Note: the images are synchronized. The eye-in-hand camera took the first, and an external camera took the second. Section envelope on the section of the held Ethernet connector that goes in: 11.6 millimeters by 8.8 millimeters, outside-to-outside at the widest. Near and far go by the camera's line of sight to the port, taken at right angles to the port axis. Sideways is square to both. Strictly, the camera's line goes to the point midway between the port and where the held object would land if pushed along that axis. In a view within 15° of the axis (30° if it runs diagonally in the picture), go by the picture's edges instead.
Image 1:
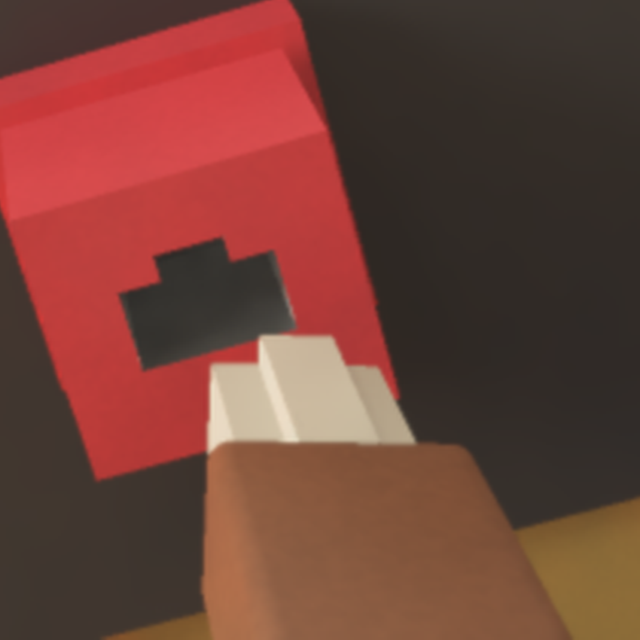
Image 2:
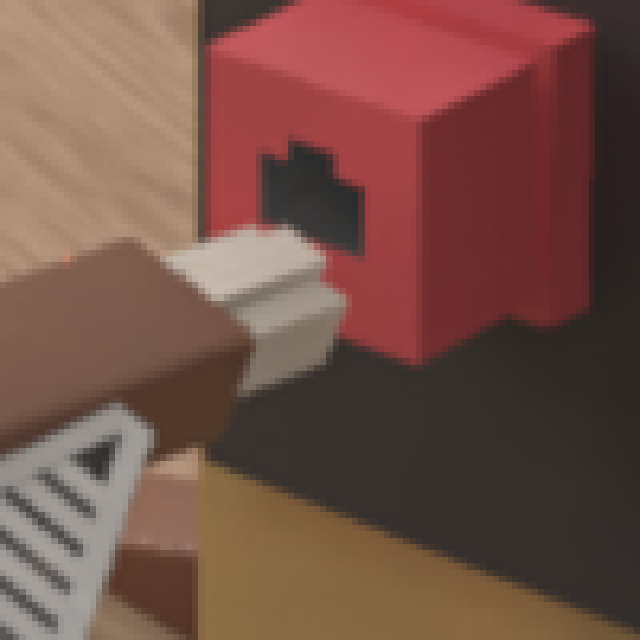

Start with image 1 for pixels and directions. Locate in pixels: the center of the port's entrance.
(207, 311)

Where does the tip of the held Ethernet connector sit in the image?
(291, 406)

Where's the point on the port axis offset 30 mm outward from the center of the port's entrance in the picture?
(291, 583)

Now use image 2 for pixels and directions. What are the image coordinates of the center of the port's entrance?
(311, 204)

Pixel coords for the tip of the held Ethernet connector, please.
(289, 293)

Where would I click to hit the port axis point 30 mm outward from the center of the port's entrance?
(82, 322)

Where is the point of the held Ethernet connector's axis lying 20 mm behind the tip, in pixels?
(136, 350)

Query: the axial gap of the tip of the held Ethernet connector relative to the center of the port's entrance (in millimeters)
7

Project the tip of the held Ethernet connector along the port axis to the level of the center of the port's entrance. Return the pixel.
(344, 264)

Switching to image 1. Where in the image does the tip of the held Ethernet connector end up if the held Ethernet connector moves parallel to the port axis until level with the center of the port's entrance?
(271, 349)

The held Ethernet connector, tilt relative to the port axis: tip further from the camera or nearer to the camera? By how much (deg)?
6 deg further

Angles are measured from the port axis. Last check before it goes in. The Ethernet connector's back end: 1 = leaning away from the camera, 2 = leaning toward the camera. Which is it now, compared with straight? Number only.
2

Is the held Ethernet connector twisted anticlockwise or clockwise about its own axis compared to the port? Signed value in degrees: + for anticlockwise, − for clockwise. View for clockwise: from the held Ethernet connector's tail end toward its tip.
-18

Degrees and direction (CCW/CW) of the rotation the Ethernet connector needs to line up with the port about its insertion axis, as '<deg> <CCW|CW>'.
18 CCW

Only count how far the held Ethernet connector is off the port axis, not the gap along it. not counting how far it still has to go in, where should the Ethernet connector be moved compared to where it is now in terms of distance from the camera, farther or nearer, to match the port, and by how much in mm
nearer, 5 mm
